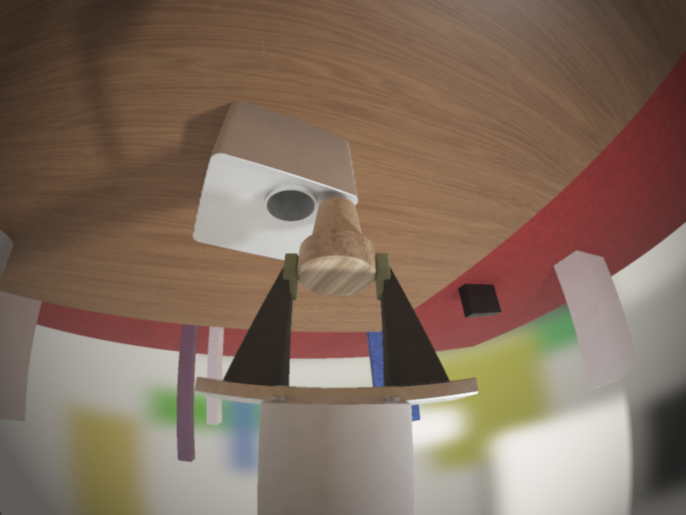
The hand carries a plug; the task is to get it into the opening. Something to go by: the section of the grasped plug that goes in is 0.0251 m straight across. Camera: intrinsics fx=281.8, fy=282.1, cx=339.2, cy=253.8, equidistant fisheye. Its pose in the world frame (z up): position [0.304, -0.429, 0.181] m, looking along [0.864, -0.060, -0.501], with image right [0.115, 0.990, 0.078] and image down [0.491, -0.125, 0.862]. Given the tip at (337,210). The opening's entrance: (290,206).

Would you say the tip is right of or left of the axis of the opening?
Right
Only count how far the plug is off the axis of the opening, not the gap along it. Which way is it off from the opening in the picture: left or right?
Right
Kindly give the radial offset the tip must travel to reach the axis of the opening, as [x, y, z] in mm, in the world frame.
[-4.5, -24.0, 0.0]
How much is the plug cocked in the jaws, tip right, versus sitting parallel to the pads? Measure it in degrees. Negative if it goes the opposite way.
0
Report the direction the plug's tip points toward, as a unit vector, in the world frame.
[0.08, 0.07, -0.99]
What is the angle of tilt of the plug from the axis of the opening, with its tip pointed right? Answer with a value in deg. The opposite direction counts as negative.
5
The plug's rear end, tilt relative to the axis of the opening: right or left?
Left
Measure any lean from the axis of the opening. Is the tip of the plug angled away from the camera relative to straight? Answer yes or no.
yes
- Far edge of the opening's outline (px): (292,221)
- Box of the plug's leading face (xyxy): [318, 196, 355, 222]
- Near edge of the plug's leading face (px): (338,196)
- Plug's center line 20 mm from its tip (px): (336,240)
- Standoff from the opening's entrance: 0.0034 m
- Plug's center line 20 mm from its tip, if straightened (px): (340,242)
